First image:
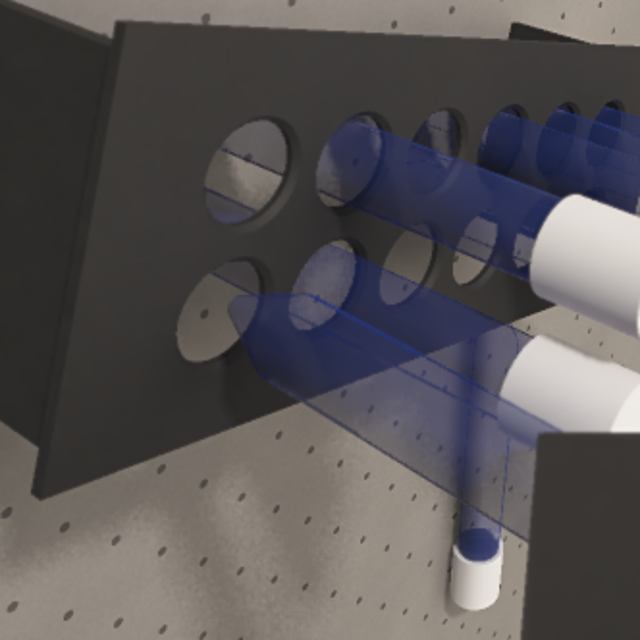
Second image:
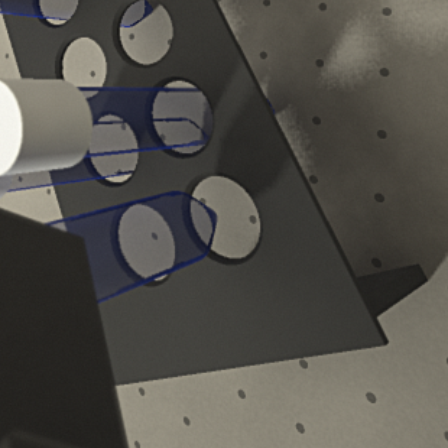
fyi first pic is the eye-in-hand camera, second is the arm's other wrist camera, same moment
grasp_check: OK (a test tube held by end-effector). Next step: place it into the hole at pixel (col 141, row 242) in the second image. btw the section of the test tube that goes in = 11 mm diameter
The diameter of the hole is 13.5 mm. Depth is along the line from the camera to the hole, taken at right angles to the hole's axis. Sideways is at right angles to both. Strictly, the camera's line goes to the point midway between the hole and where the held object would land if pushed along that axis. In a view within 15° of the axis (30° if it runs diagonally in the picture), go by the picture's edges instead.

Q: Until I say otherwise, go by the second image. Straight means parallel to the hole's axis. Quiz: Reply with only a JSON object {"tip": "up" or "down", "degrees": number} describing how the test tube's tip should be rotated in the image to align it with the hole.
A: {"tip": "down", "degrees": 2}
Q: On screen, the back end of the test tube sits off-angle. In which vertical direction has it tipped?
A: Down
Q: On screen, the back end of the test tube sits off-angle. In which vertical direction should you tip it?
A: Up
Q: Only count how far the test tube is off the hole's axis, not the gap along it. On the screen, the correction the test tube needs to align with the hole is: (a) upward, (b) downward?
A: (b) downward
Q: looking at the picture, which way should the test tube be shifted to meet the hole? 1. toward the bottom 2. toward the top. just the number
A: 1
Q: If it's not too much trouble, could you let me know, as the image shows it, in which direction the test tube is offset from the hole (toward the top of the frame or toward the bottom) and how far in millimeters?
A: Toward the top of the frame, 1.2 mm
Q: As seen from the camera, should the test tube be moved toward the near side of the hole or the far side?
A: far
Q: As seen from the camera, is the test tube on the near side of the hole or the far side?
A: near
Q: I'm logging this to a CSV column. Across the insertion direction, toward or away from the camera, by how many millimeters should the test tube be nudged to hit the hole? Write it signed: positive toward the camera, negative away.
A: -16.8
